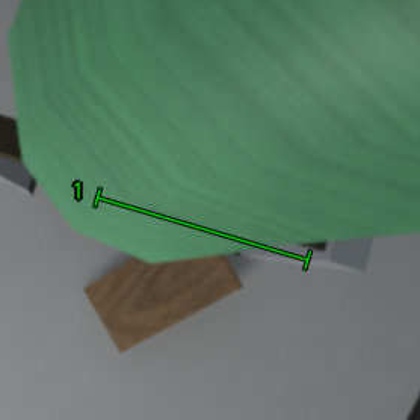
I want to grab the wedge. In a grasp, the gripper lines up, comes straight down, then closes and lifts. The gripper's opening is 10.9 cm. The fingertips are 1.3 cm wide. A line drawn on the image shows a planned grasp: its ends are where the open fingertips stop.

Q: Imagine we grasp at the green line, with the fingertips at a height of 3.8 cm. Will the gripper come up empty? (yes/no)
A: yes
